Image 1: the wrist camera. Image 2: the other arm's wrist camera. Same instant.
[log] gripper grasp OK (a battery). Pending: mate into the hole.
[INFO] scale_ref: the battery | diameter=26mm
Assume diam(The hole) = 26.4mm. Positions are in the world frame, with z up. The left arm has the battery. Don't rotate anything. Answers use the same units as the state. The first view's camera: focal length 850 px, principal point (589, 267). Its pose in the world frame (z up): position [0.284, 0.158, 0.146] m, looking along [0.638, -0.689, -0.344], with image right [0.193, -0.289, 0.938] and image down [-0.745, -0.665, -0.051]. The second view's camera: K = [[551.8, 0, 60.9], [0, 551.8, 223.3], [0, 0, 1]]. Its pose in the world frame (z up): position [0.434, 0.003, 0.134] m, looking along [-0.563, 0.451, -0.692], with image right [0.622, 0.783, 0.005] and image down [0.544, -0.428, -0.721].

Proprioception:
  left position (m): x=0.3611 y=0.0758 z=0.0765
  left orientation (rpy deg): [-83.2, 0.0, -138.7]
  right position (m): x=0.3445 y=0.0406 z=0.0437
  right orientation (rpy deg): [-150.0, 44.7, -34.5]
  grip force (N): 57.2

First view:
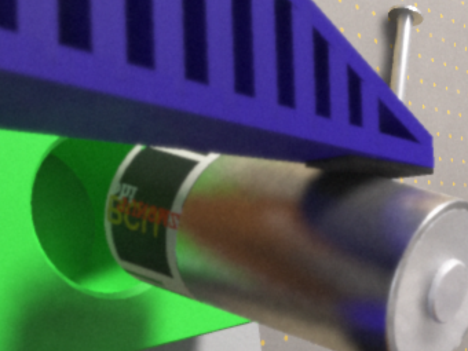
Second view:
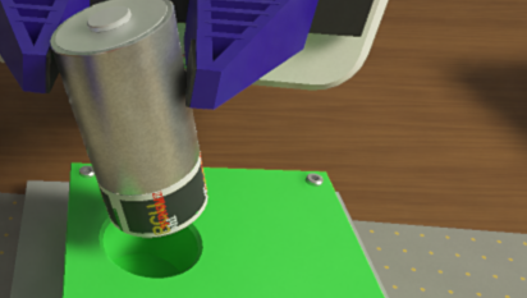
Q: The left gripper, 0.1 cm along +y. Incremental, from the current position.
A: x=0.0000 y=0.0010 z=0.0000
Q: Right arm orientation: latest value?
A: [-150.0, 44.7, -34.5]
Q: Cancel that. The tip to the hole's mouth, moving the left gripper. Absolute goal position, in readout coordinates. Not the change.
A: x=0.3611 y=0.0757 z=0.0629
